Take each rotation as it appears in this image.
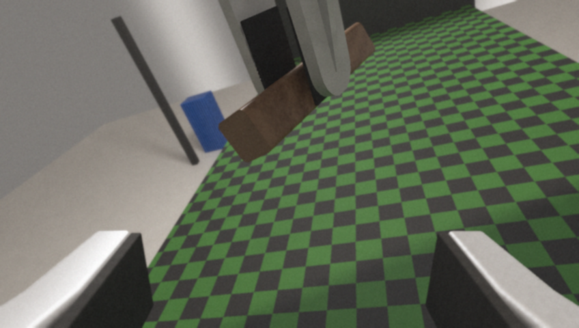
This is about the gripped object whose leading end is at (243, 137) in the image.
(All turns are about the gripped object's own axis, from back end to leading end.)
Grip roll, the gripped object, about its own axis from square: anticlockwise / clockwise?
Anticlockwise
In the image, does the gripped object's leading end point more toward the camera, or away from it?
Toward
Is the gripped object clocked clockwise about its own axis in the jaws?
No
